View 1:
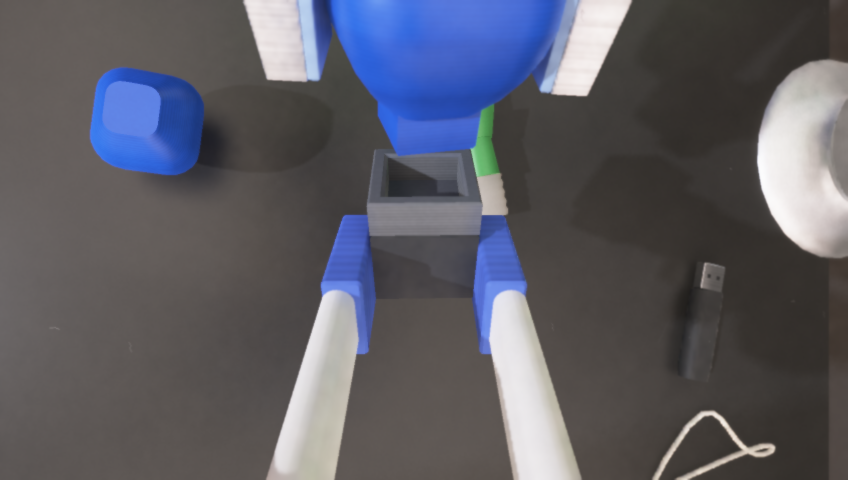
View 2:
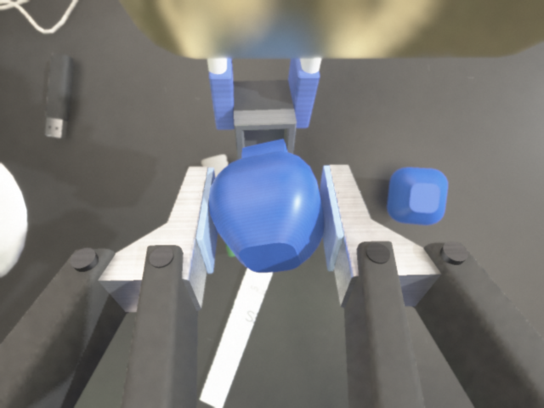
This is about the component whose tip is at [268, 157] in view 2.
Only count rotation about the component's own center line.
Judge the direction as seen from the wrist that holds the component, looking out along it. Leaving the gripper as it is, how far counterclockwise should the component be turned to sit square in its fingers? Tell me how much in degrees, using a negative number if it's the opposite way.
-15
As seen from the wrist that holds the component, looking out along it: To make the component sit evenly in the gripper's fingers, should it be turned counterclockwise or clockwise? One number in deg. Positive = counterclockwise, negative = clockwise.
-15
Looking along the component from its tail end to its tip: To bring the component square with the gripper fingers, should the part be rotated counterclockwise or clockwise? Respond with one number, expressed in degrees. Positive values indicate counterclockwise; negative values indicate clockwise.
-15
